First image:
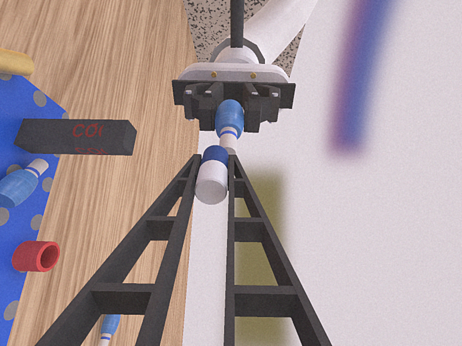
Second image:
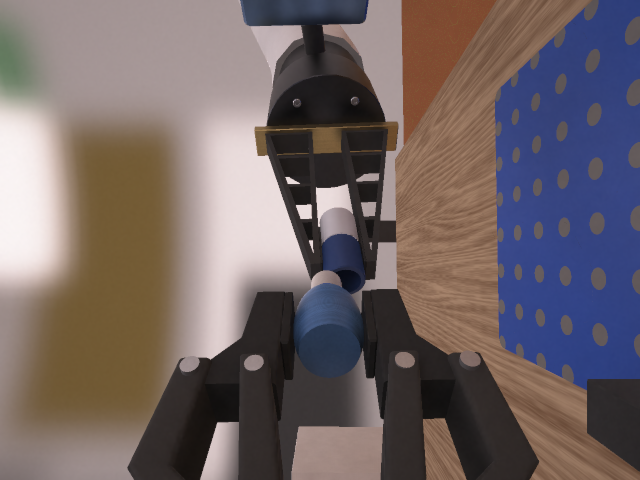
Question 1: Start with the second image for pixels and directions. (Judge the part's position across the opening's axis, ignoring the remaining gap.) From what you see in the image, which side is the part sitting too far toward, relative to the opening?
The left
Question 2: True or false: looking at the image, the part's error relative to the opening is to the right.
False
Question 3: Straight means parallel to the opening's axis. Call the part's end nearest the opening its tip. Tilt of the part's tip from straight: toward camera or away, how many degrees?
Away, 21.3°
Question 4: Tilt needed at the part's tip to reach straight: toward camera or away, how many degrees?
Toward, 21.3°
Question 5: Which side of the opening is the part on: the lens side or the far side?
the lens side
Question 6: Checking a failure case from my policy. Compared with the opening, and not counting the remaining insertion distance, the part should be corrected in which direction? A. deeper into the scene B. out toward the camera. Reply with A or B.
A
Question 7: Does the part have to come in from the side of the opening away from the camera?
No
